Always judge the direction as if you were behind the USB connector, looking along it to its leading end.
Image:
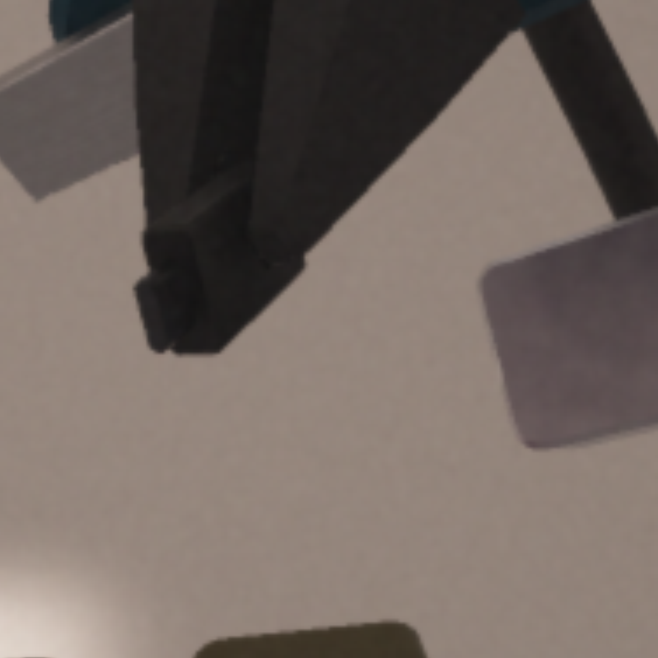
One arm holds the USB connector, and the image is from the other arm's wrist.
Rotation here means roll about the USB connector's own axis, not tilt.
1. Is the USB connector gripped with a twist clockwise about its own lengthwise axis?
No
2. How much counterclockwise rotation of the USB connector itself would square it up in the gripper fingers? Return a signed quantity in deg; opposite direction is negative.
-14
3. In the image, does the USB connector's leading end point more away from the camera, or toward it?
Toward
